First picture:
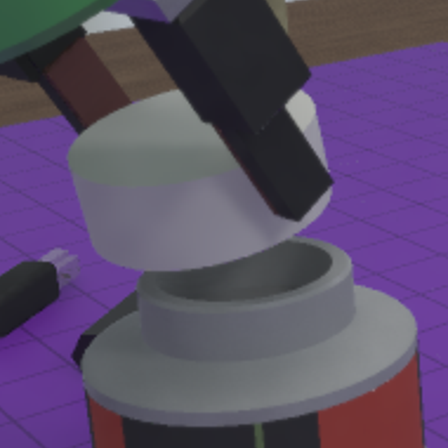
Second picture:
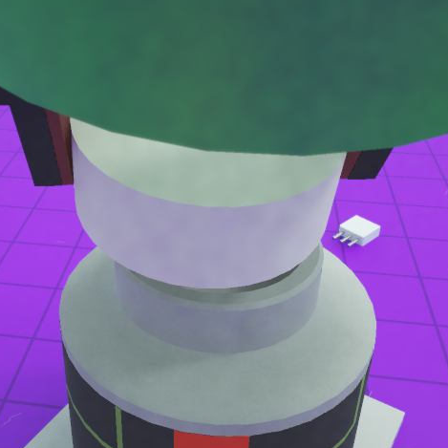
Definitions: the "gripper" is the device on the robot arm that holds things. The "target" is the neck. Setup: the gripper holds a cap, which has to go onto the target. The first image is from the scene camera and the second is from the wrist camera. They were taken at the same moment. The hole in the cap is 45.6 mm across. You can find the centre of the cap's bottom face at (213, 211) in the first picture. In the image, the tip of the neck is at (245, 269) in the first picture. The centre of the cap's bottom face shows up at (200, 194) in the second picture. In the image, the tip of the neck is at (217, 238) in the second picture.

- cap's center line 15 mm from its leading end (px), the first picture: (197, 147)
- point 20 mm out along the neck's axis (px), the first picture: (235, 179)
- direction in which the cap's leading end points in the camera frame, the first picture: [0.11, 0.89, 0.44]
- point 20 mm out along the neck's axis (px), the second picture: (221, 156)
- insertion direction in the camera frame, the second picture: [0.01, 0.87, 0.49]
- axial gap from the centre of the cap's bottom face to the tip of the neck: 13 mm
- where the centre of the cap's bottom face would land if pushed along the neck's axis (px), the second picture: (198, 248)
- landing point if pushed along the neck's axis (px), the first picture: (219, 269)
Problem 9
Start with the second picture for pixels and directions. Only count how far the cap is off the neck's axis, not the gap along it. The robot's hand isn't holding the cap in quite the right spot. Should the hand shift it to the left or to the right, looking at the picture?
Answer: It should shift it to the right.
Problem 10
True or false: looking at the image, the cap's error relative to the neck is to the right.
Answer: False
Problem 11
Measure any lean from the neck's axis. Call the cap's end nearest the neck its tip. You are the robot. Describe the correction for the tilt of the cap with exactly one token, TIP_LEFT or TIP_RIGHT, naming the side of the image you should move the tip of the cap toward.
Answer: TIP_RIGHT
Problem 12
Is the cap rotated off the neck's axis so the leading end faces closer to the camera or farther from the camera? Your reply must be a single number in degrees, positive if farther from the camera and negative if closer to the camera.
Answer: +10
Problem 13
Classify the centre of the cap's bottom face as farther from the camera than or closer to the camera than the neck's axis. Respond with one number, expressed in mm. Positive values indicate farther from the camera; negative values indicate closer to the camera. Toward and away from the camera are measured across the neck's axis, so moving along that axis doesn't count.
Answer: -4
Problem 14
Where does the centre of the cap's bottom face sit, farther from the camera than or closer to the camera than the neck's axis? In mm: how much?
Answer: closer, 4 mm
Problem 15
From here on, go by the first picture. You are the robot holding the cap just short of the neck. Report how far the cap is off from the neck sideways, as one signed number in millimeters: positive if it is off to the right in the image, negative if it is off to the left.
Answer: -5 mm
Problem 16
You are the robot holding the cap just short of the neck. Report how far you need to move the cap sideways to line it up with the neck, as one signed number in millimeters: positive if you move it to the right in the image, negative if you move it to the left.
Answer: +5 mm
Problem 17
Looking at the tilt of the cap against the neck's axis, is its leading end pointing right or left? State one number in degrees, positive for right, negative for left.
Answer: +7
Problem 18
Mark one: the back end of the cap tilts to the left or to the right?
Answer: left
